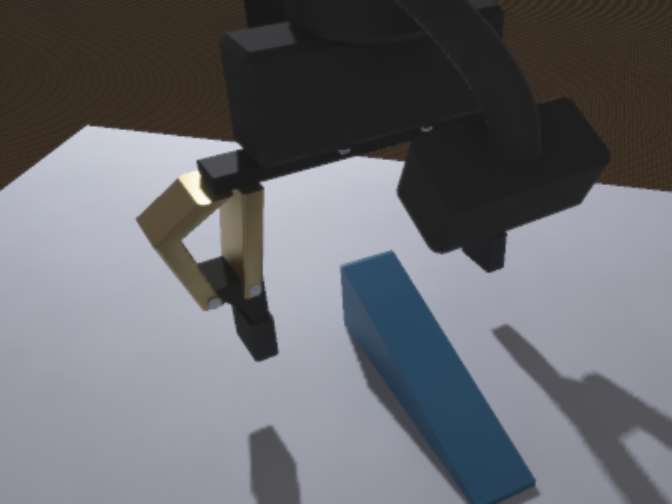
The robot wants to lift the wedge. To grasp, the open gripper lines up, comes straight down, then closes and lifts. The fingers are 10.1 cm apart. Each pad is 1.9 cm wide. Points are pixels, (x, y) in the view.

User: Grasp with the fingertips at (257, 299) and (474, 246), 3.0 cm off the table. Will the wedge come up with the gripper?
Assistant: Yes.
